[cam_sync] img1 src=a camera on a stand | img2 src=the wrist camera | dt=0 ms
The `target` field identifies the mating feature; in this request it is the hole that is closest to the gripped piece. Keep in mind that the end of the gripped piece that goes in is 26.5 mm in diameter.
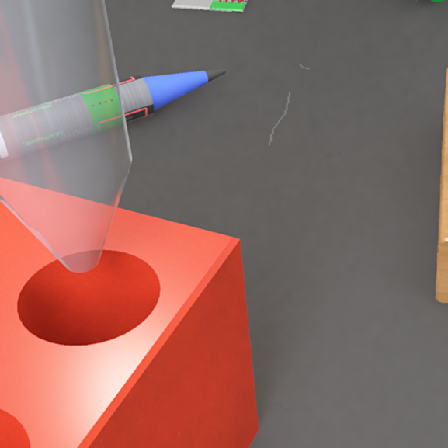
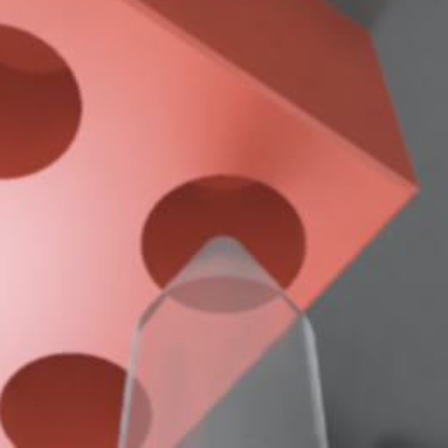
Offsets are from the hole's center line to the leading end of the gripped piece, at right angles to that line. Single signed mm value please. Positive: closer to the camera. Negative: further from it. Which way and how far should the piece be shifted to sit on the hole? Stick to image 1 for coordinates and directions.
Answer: 3.1
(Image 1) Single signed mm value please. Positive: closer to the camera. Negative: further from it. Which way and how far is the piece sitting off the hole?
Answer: -3.1
